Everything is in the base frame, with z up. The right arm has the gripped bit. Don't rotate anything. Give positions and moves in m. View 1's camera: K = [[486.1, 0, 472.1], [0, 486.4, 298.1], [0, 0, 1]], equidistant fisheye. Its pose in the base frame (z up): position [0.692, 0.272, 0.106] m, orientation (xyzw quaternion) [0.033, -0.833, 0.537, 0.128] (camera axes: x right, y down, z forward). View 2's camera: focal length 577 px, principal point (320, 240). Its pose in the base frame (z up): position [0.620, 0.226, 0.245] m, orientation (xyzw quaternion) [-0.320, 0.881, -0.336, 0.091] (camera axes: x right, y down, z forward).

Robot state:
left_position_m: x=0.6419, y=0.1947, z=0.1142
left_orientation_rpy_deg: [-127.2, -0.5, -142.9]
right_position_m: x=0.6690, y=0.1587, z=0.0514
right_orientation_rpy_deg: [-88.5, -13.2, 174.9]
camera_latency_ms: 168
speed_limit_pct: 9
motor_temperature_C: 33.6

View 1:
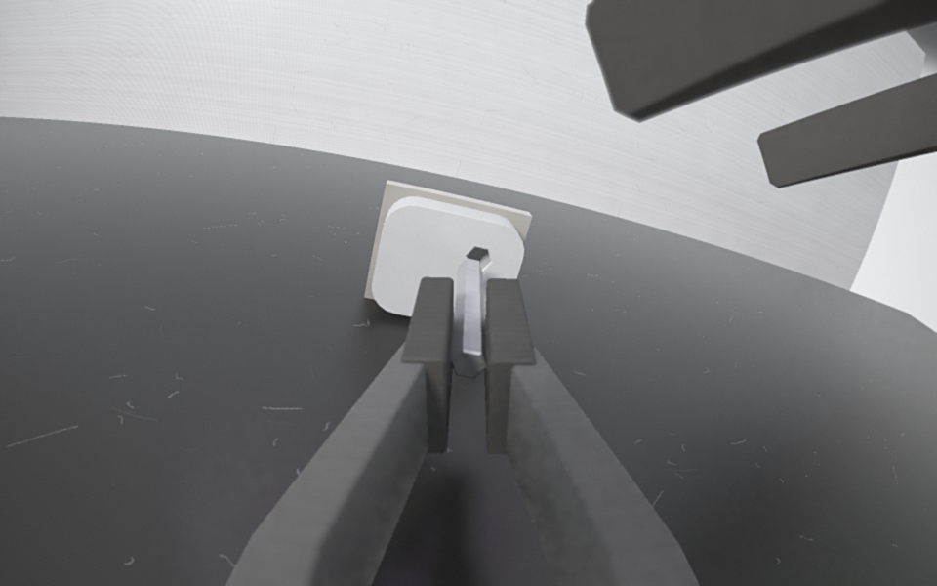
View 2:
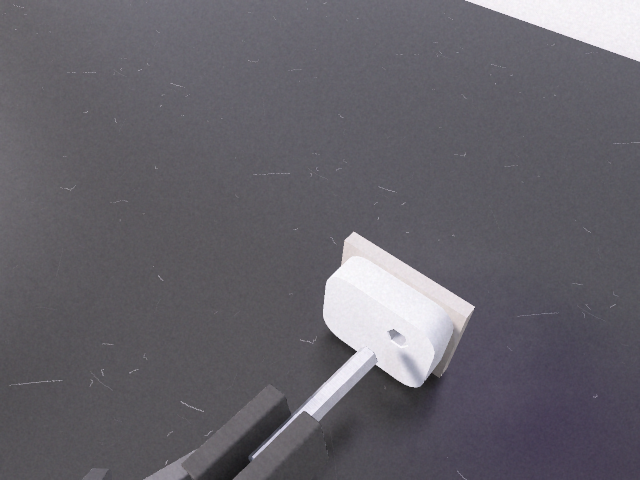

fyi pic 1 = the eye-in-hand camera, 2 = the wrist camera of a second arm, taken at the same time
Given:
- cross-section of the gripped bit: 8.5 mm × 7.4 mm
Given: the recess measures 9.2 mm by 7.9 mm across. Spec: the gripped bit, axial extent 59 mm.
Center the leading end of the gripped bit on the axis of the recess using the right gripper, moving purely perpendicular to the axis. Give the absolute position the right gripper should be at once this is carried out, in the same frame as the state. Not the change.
x=0.6648, y=0.1587, z=0.0512
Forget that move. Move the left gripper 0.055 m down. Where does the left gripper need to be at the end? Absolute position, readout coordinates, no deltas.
x=0.6419, y=0.1947, z=0.0592
